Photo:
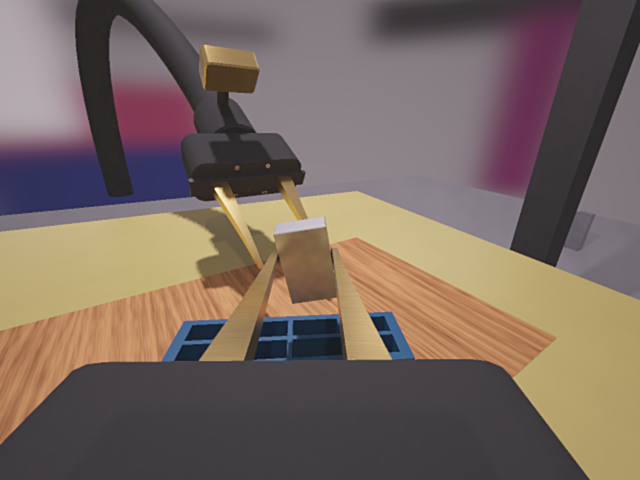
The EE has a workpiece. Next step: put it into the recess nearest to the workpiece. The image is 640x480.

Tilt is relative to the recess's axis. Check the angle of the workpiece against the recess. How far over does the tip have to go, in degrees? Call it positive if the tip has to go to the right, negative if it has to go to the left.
-10°

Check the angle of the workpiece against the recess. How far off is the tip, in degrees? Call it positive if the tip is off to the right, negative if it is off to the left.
+10°

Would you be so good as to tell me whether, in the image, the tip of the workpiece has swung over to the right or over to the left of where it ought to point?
It has swung 10° over to the right.

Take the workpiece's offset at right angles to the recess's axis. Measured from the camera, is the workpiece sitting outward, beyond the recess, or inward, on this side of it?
Outward

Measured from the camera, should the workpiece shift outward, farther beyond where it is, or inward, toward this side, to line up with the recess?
Inward

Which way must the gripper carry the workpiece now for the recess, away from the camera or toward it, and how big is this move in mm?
Toward the camera, 5.5 mm.

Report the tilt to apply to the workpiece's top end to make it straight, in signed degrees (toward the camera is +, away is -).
-5°

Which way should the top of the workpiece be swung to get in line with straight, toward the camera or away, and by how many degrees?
Away from the camera, 5°

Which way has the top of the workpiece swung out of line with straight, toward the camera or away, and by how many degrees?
Toward the camera, 5°

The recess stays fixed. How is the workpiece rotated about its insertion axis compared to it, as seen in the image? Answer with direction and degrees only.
clockwise 4 degrees

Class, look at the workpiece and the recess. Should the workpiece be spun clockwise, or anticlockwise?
anticlockwise

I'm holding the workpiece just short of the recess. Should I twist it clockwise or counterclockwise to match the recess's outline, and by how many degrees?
Counterclockwise, 4 degrees.
